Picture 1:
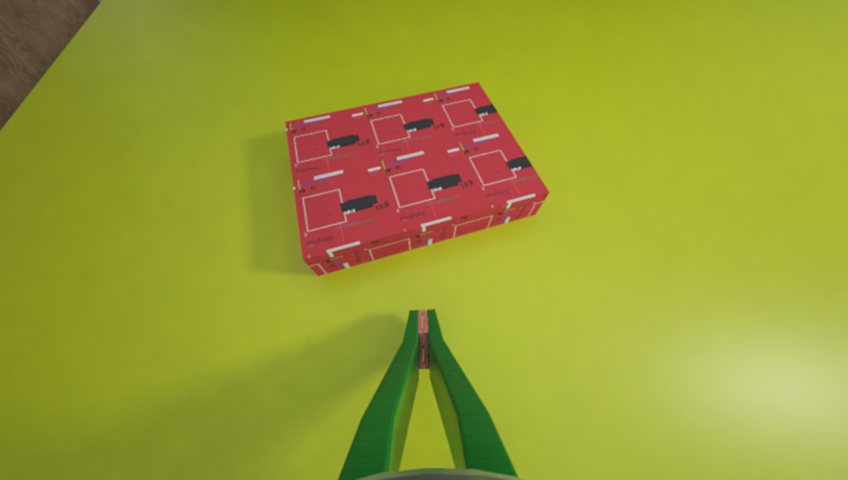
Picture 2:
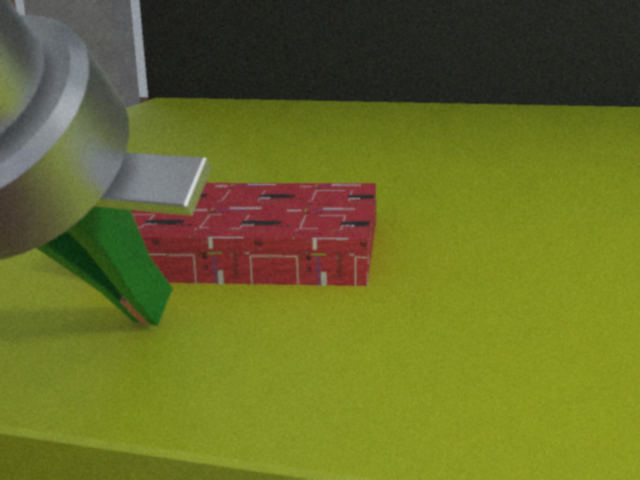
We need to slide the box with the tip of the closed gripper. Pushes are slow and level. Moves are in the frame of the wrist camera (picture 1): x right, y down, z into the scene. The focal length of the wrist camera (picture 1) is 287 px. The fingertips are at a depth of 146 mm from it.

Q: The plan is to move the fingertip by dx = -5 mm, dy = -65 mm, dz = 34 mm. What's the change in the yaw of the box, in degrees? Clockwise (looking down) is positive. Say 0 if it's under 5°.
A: 0

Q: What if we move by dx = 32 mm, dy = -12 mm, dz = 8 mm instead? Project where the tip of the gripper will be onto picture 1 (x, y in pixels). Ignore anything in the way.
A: (483, 300)

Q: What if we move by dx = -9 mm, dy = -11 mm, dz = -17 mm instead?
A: (403, 313)

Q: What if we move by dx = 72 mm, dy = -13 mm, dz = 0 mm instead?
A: (563, 302)

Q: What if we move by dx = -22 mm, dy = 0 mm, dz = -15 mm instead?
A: (374, 336)
